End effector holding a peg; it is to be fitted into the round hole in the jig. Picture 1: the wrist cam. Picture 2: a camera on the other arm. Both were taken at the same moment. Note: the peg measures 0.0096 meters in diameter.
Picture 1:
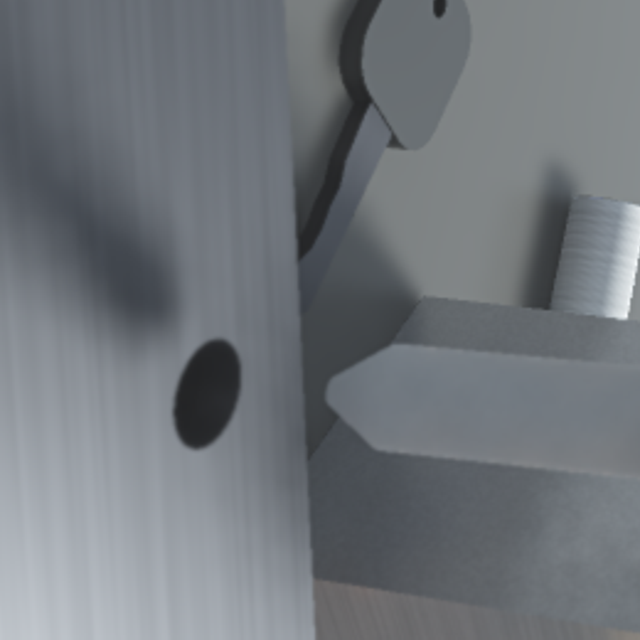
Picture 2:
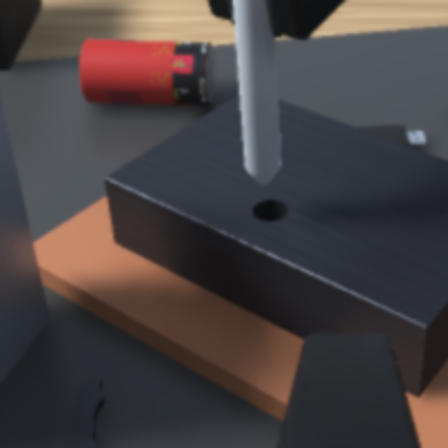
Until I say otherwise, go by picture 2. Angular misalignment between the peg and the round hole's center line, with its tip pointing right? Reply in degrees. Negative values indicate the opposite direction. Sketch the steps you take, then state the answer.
Tip at [264, 182]
50 mm back along its center line: [254, 15]
If it were straight, that would be at [258, 11]
The difference has a component of 4.4 px left
At about 4.2 px/mm, that's 4.4 / 4.2 = 1.0 mm
Its back end leans asin(1.0 / 50) = 1° that way, so its tip points right
=> +1
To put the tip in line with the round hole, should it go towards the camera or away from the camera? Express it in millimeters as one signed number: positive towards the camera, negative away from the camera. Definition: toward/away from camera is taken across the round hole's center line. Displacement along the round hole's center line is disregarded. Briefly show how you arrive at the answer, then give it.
Picture 2: tip at [264, 182], round hole at [270, 210]
Picture 1: tip at [333, 391], round hole at [208, 393]
Let g be the gap along the axis, d the offset away from picture 2's camera, and s the offset to the right in picture 2
s ≈ -1.5 mm
In picture 2 it looks 7.7 mm out along the axis: 0.8 g + 0.6 d = 7.7
In picture 1 it looks -1.8 mm across the axis (down is positive): 0.92 d - 0.39 s = -1.8
Solving: g = 11.6 mm, d = -2.6 mm
=> -2.6
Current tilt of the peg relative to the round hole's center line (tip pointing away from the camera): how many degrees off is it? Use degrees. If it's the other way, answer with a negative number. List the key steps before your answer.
If it were straight, the peg would be seen about 55° from end-on
It's seen about 53° from end-on
Its back end leans 55 - 53 = 2° towards the camera, so its tip points away from the camera
=> +2
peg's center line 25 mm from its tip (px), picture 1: [581, 416]
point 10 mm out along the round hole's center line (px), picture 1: [300, 406]
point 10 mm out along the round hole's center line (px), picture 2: [269, 181]
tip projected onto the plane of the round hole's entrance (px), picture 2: [265, 216]
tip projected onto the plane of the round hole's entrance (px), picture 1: [227, 376]
